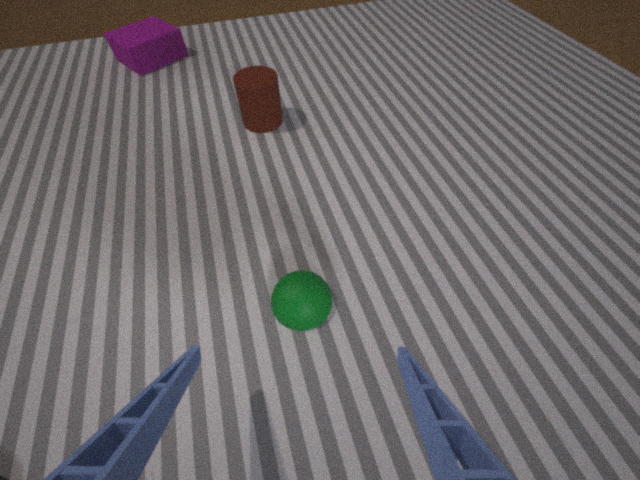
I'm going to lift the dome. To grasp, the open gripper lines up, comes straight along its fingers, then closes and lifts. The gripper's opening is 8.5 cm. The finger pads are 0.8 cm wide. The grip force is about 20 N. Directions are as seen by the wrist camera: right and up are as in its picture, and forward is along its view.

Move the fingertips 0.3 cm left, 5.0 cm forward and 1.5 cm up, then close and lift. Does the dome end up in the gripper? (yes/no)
yes

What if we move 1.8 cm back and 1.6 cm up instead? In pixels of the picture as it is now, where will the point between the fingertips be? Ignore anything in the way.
(295, 329)

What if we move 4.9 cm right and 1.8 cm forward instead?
(401, 340)

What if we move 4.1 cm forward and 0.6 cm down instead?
(303, 337)

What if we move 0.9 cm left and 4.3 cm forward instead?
(288, 326)

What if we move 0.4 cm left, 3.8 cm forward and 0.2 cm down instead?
(297, 331)

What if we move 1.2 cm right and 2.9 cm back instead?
(327, 384)

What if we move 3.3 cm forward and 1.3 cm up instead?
(303, 306)

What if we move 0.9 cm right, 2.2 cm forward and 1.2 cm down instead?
(320, 362)
